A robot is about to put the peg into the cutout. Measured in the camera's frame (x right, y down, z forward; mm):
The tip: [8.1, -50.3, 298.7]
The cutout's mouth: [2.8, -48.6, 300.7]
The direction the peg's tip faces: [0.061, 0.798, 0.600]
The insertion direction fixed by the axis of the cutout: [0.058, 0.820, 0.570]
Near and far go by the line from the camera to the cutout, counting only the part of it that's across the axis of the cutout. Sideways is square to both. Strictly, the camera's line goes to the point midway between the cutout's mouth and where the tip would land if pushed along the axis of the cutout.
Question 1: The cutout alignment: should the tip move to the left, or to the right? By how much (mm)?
left, 5.4 mm
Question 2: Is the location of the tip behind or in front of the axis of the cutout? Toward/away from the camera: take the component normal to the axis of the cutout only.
in front
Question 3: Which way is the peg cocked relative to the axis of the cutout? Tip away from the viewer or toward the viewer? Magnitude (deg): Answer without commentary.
away, 2°
